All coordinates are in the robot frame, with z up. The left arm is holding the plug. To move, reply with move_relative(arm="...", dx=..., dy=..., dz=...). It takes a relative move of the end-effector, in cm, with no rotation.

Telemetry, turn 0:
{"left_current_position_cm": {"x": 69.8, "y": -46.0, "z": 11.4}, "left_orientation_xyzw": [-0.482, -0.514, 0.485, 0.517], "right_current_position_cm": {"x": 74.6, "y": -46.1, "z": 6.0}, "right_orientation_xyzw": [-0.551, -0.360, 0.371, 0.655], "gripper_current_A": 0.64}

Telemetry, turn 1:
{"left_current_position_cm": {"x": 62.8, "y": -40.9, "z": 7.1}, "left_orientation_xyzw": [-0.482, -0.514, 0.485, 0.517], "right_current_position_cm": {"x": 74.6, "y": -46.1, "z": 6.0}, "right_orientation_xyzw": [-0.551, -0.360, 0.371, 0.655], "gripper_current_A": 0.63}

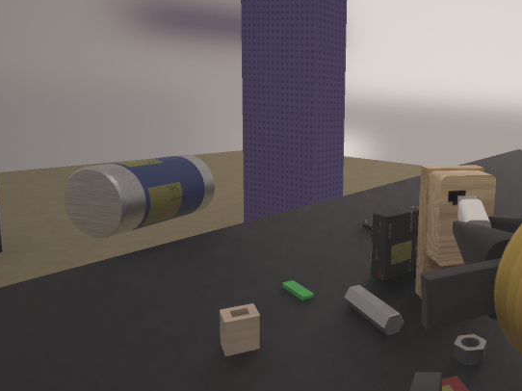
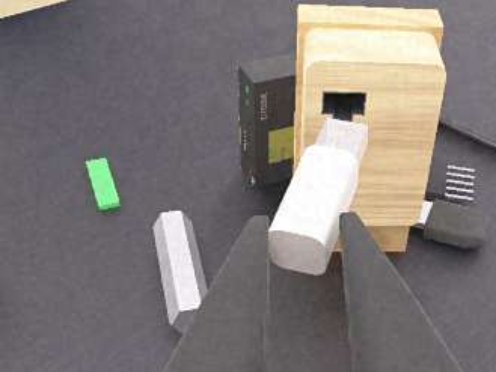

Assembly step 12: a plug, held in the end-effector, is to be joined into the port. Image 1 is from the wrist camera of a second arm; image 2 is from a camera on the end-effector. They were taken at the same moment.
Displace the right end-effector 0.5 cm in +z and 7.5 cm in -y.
move_relative(arm="right", dx=0.0, dy=-7.5, dz=0.5)
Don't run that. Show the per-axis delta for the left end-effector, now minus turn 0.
{"x": -7.0, "y": 5.1, "z": -4.3}
